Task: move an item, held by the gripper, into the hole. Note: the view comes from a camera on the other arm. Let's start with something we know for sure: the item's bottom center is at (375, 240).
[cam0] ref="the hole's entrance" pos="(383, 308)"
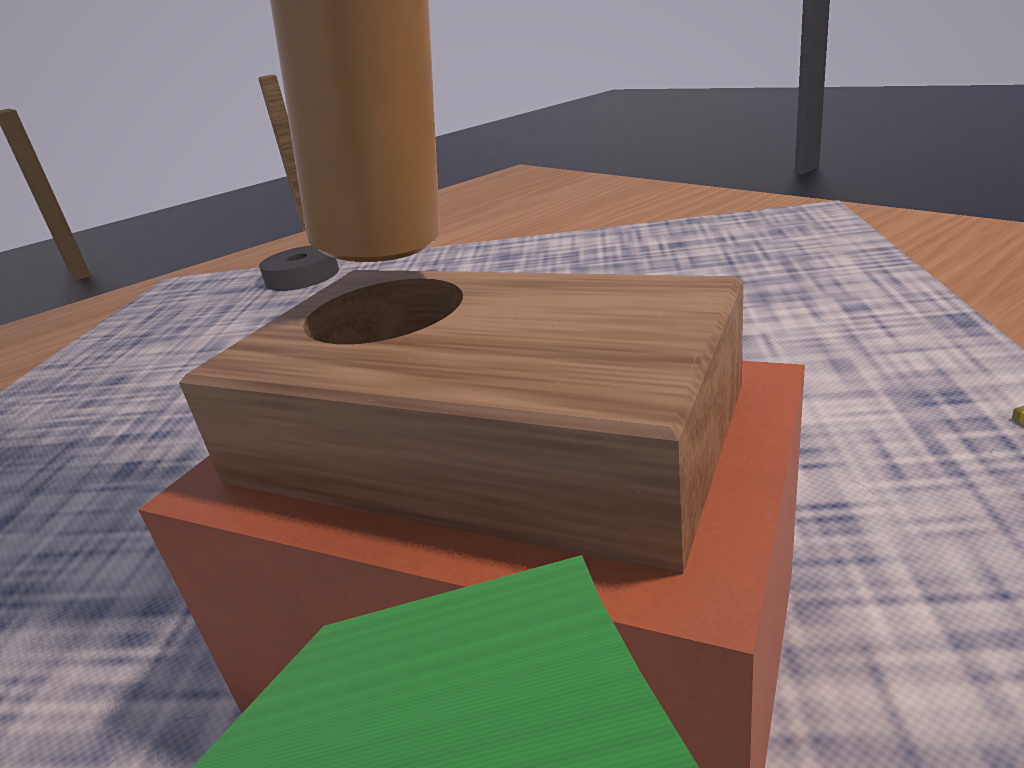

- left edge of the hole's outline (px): (303, 326)
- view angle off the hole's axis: 69.7 degrees
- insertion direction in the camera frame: [0.14, 0.87, 0.47]
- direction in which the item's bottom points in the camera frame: [-0.01, 0.84, 0.54]
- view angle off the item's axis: 69.4 degrees
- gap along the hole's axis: 10.0 mm
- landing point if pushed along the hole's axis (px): (386, 286)
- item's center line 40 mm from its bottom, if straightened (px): (321, 19)
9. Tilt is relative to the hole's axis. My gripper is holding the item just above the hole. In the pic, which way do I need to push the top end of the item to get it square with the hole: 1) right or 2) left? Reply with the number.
2
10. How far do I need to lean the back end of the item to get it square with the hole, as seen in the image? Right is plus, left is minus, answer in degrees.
-7.5°
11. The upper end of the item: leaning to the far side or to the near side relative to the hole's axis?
near side
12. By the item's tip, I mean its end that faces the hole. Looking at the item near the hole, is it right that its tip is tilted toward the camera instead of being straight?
No
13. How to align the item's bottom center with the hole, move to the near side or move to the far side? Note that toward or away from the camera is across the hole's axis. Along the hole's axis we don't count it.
near side
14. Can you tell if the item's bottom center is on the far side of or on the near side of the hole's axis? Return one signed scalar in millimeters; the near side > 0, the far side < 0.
-12.5
